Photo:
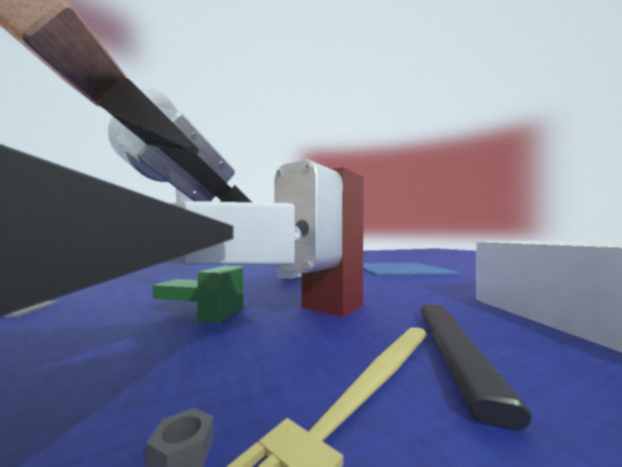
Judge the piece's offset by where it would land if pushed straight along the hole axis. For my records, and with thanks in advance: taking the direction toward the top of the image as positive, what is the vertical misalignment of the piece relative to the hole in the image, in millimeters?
-4 mm

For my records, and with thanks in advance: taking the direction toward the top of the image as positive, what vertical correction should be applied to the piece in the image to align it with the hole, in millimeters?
+4 mm

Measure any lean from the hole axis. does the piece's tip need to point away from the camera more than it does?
no

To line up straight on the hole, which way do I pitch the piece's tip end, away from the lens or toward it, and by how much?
Toward the lens, 7°

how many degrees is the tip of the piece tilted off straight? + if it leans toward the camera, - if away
-7°
